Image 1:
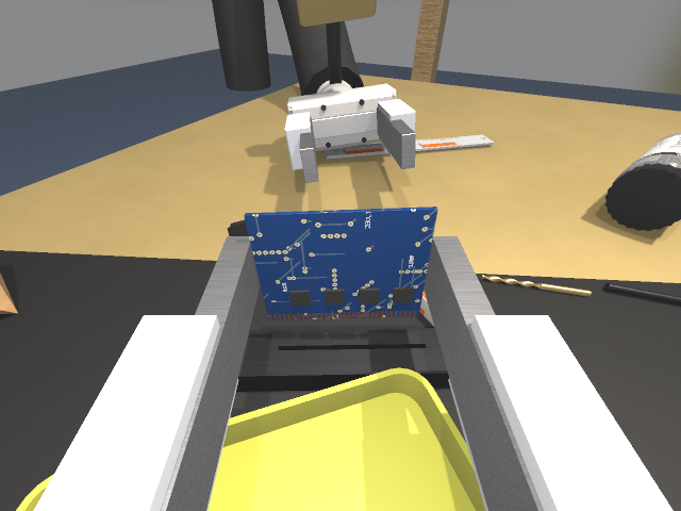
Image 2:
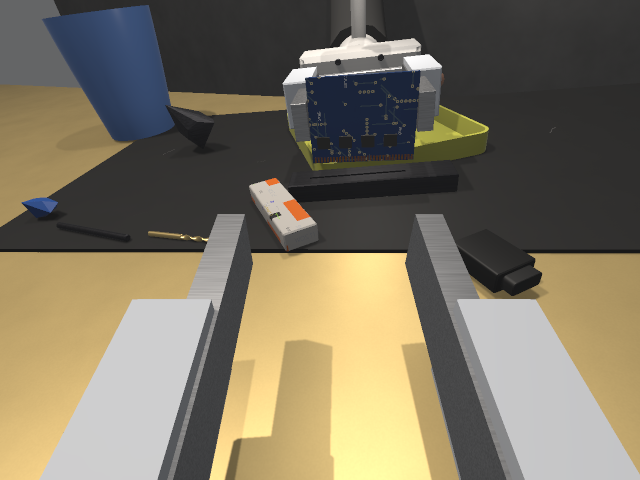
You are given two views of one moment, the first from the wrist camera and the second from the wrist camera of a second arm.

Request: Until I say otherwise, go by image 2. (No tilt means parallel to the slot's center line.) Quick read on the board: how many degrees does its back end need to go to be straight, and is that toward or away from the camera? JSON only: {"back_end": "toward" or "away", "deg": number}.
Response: {"back_end": "away", "deg": 1.7}
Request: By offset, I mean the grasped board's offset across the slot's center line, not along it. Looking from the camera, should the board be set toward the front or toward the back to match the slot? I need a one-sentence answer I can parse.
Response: It should be set toward the back.
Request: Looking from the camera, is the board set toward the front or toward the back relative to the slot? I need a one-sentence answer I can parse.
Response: It is set toward the front.
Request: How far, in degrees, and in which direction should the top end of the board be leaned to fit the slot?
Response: 2.2° to the left
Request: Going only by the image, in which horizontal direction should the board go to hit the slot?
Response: Leftward
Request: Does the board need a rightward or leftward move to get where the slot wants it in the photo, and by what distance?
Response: Leftward, 4 mm
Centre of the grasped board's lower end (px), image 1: [343, 317]
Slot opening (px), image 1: [352, 347]
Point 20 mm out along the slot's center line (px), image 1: [354, 317]
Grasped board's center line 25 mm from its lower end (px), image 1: [342, 274]
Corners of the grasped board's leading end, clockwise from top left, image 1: [272, 317], [415, 314], [416, 316], [271, 320]
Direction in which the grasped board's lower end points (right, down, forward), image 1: [0.04, 0.78, 0.62]
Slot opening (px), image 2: [357, 174]
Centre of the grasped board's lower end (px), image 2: [362, 161]
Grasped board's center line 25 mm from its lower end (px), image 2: [362, 123]
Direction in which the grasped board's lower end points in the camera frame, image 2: [0.08, 0.80, 0.60]
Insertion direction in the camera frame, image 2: [0.11, 0.82, 0.57]
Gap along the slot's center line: 12 mm
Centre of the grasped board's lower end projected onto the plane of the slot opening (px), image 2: [363, 178]
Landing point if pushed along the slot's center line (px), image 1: [342, 334]
